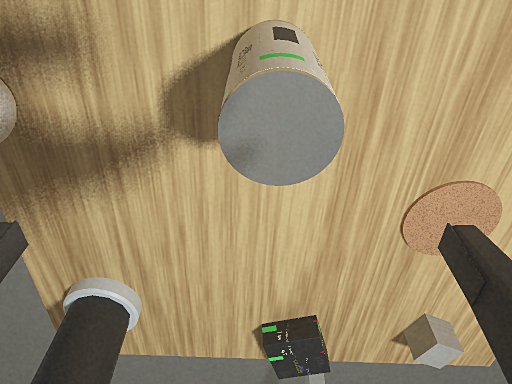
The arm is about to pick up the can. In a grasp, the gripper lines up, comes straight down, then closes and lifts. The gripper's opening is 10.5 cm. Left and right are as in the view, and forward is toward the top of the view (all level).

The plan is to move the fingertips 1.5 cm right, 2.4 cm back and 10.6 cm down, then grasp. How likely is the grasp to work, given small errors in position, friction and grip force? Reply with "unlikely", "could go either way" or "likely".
could go either way

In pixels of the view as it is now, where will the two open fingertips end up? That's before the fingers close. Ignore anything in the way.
[175, 131] and [375, 132]
